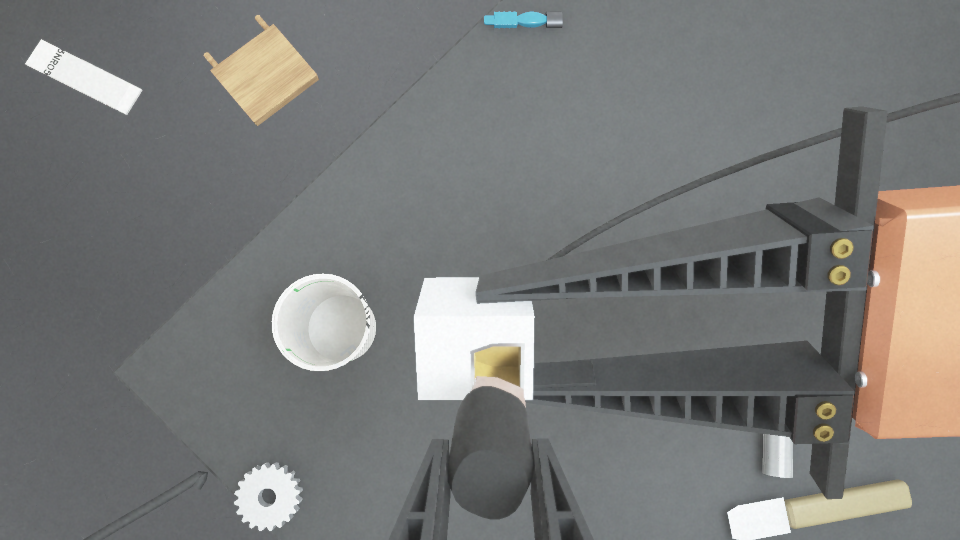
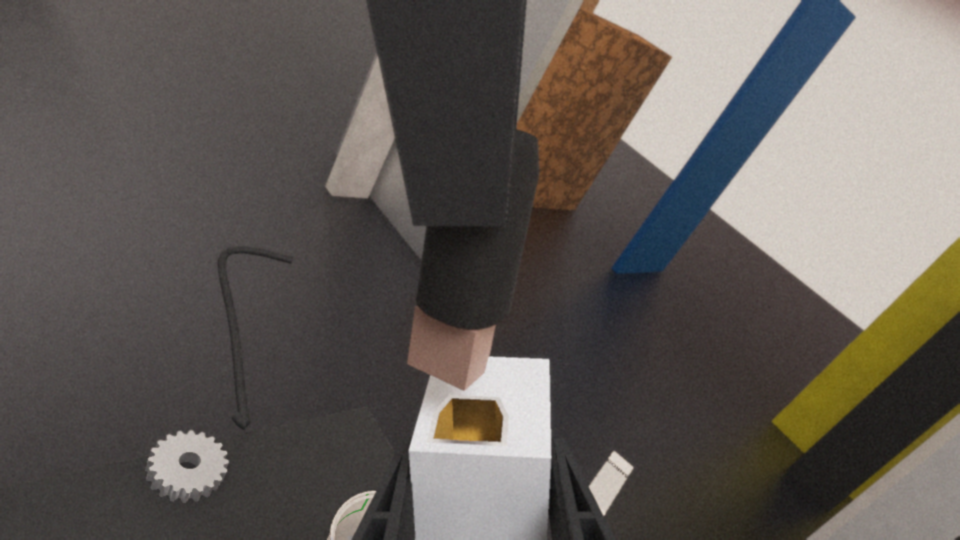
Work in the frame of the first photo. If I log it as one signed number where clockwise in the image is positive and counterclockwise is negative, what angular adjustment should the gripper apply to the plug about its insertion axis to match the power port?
-24°
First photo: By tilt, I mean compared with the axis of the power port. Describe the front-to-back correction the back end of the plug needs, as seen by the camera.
Leaning away from the camera
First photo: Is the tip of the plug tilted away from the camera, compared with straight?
Yes
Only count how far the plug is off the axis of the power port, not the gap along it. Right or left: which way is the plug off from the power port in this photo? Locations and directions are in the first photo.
It's off to the left.
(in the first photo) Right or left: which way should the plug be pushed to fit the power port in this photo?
It should be pushed to the right.
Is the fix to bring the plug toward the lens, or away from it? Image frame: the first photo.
Toward the lens, 3.8 mm.
